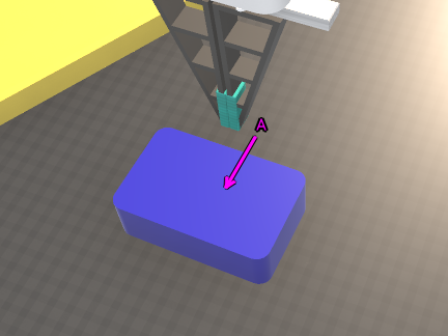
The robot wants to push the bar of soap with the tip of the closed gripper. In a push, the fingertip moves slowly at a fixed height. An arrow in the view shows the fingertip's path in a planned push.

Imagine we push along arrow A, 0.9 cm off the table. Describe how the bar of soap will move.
It slides along with almost no turn.

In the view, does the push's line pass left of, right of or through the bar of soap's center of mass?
Through it

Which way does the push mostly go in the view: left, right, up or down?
down

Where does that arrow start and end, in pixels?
From [255, 137] to [226, 186]
